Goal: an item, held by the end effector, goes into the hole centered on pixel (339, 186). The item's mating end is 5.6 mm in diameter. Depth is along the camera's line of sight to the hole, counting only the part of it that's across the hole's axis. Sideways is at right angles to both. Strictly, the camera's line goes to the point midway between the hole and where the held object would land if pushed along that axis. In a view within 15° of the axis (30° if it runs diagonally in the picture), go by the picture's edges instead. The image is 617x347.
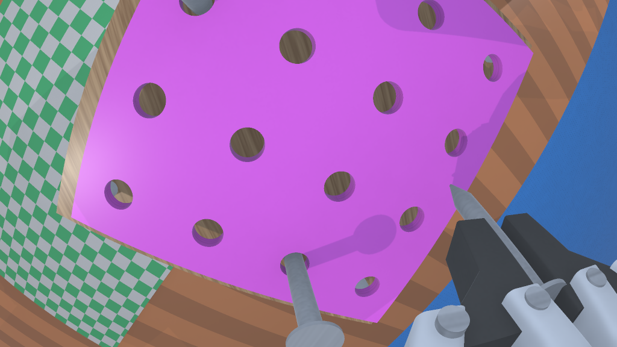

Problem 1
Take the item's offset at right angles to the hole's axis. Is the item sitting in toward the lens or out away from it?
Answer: out

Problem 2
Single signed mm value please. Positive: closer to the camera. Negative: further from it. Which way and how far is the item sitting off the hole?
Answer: -24.8

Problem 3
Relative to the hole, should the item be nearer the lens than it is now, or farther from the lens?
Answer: Nearer

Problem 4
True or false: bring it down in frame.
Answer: True

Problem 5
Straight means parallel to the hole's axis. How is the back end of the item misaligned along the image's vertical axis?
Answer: Tilted down

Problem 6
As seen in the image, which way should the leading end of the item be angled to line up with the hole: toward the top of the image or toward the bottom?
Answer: bottom
